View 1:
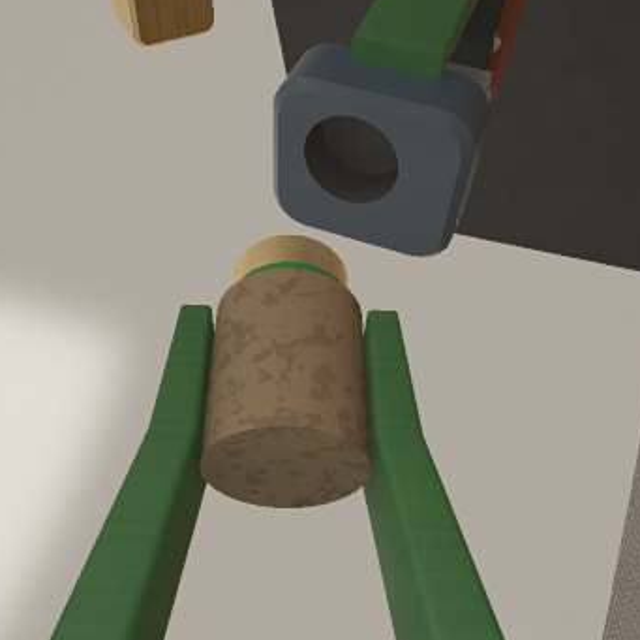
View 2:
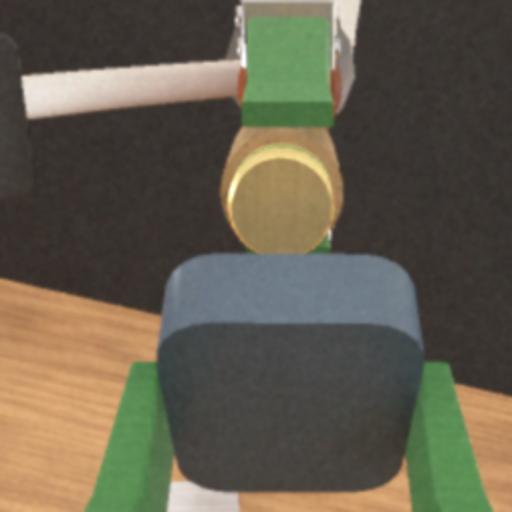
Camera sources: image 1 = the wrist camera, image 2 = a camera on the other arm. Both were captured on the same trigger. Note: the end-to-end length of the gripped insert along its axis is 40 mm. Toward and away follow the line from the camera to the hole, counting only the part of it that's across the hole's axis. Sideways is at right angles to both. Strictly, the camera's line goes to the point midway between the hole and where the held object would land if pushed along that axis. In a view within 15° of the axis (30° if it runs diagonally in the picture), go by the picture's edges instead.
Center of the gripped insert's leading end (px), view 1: x=290, y=275
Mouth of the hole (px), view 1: x=350, y=161
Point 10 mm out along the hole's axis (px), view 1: x=333, y=190
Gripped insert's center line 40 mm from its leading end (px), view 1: x=285, y=470
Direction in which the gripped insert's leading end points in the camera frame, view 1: [0.01, -0.80, 0.60]
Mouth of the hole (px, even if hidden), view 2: x=267, y=332
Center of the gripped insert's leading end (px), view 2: x=281, y=209
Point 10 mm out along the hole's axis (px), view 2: x=268, y=291
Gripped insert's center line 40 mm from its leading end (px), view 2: x=283, y=163
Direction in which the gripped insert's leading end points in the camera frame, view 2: [0.01, 0.50, -0.87]
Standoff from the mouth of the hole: 33.3 mm
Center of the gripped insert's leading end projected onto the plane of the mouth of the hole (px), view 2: x=279, y=333
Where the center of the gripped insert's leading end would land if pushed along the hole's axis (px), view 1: x=350, y=169

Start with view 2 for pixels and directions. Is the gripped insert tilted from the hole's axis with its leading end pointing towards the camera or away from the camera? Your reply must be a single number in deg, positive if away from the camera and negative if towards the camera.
-21

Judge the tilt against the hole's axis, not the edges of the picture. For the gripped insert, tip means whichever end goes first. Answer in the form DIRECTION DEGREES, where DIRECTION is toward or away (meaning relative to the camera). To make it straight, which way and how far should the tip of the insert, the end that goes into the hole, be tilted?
away 21

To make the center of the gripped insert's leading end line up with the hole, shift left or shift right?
Left

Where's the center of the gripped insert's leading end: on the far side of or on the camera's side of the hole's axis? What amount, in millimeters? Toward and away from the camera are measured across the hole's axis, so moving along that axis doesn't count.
Far side, 0.1 mm
